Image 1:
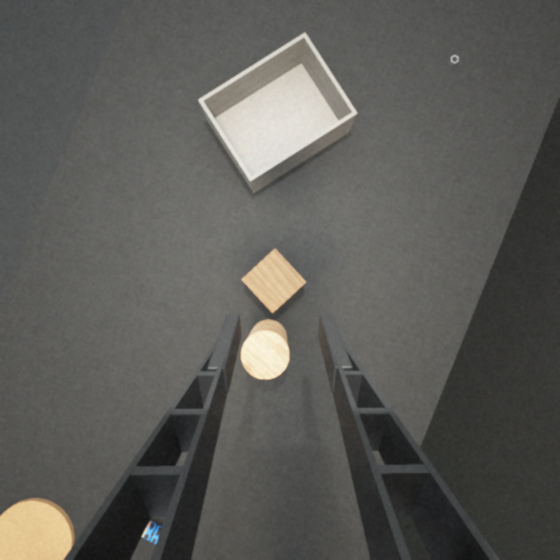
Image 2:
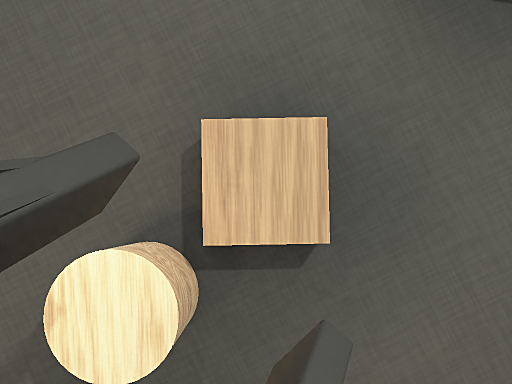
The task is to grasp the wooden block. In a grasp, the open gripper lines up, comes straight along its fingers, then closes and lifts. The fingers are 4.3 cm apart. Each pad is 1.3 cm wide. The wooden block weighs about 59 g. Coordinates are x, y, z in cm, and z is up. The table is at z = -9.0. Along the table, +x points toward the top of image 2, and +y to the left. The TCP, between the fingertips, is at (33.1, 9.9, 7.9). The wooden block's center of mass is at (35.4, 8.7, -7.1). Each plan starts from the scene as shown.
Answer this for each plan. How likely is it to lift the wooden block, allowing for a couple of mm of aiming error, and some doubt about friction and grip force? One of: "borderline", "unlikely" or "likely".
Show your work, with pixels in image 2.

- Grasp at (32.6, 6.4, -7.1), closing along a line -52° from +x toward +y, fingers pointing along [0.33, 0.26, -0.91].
Open fingertips: (278, 278) and (356, 217)
Their height above the table: 1.9 cm
Way in: clear.
The fingers overlap it by 1.3 cm from their tips.
They meet a corner or a slope.
That's too steep for friction to hold.
Answer: unlikely

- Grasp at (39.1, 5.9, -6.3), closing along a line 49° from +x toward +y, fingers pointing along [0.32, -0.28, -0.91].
Open fingertips: (292, 62) and (368, 129)
Their height above the table: 2.7 cm
Way in: clear.
The fingers overlap it by 1.5 cm from their tips.
They meet a corner or a slope.
That's too steep for friction to hold.
Answer: unlikely
